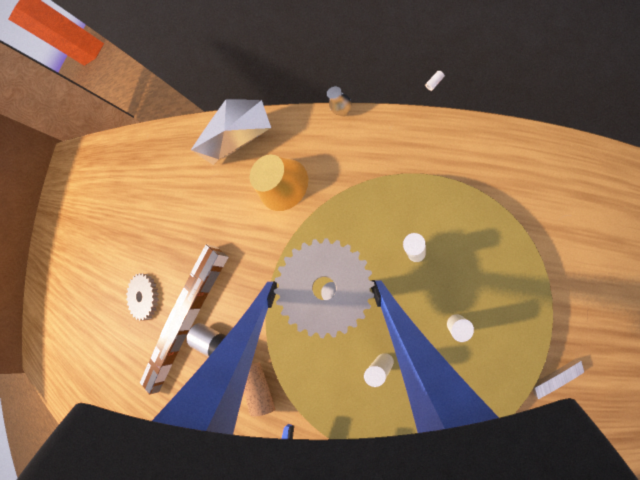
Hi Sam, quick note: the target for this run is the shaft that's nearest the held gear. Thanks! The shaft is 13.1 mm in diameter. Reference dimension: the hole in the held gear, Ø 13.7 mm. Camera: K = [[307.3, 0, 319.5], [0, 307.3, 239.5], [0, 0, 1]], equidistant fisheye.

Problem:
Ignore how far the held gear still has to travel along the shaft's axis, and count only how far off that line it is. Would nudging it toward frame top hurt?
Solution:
Yes
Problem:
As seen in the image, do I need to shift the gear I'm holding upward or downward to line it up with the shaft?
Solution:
downward
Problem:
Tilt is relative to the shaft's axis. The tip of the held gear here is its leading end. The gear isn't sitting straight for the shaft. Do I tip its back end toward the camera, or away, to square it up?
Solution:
Away
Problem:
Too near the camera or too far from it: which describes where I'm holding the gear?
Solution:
Too far from it.
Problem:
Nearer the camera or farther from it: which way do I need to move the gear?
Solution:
Nearer the camera.
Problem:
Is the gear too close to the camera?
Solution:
No.
